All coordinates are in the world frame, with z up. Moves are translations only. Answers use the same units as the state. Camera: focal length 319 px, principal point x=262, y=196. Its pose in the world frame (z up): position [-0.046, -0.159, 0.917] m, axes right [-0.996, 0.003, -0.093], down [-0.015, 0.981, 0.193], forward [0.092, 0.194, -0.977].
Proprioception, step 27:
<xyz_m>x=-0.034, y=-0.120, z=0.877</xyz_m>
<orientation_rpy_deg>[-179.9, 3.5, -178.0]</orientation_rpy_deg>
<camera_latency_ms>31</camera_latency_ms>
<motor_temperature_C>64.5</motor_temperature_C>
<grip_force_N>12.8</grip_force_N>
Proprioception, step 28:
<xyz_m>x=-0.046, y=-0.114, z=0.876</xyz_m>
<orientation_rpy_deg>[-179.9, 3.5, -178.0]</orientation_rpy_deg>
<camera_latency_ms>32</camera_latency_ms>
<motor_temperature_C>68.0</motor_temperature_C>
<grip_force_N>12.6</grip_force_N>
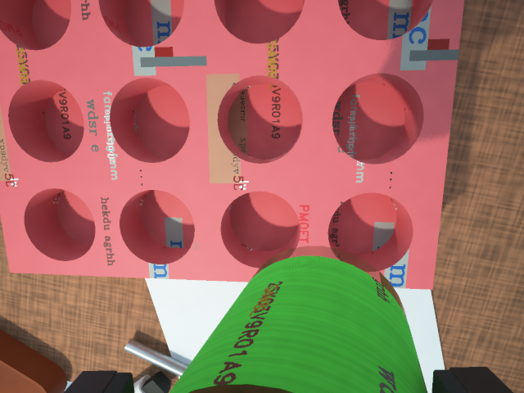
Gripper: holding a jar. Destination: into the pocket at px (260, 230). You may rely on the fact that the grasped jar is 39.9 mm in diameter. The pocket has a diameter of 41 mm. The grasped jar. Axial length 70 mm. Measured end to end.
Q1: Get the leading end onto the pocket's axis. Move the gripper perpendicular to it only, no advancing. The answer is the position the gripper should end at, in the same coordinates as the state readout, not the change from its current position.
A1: x=-0.023, y=-0.111, z=0.876
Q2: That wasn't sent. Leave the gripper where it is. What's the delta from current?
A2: x=0.000, y=0.000, z=0.000
